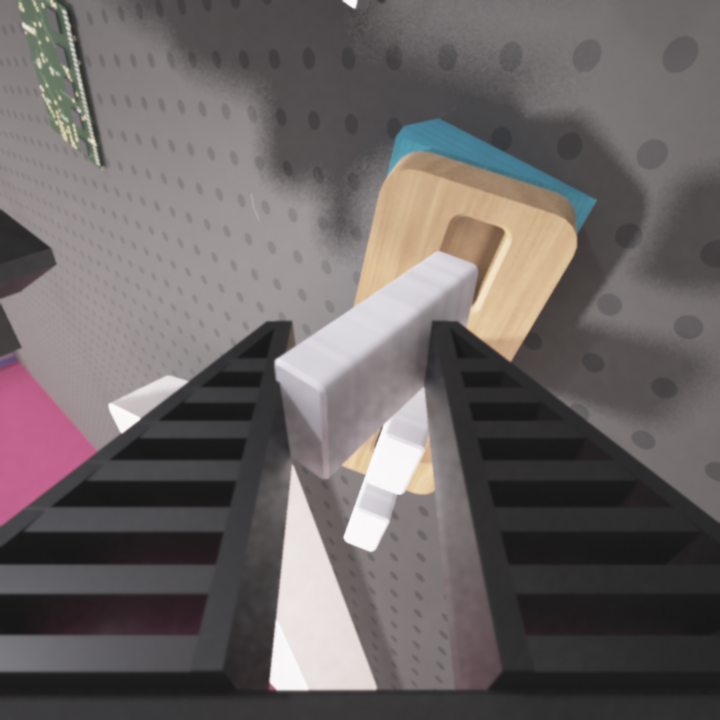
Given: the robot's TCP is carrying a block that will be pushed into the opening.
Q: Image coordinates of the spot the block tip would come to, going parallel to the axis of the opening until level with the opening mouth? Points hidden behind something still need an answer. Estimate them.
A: (462, 261)

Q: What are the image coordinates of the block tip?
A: (450, 303)

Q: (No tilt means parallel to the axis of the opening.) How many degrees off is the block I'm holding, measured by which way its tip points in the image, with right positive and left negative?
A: 22°

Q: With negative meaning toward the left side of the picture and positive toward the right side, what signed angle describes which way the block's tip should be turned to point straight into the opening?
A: -22°

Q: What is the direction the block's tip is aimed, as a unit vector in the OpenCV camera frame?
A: [0.63, -0.50, 0.60]

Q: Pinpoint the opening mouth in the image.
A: (465, 268)

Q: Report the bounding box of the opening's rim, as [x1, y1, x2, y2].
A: [427, 215, 509, 313]

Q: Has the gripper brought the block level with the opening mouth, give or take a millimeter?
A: no

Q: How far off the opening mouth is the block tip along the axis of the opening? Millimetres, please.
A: 15.7 mm

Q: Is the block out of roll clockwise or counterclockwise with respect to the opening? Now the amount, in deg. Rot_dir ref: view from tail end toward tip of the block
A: counterclockwise, 11 degrees

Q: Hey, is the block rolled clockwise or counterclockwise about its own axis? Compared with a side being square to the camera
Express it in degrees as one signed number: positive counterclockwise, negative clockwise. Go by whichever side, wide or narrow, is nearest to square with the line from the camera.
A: 34

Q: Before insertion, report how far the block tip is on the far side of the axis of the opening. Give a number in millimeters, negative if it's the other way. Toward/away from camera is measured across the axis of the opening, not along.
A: -1.5
